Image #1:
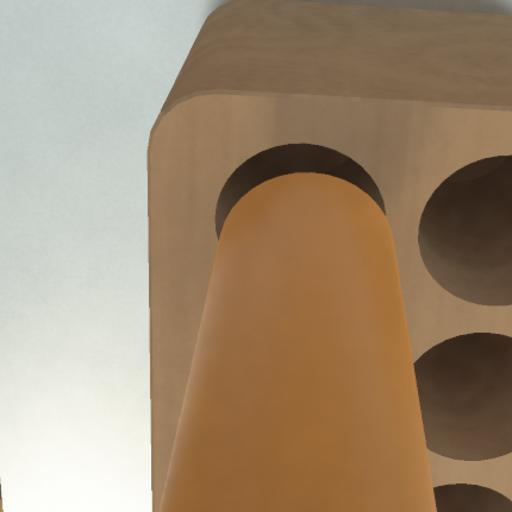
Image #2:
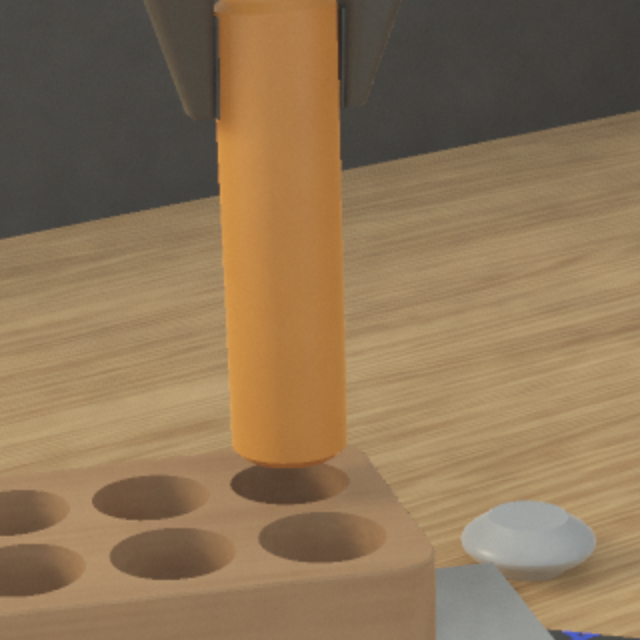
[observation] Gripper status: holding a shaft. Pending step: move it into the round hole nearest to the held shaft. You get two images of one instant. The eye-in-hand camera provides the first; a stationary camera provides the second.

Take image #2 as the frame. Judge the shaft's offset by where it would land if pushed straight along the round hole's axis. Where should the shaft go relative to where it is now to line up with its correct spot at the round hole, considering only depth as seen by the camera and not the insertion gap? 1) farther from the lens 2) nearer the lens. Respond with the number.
1
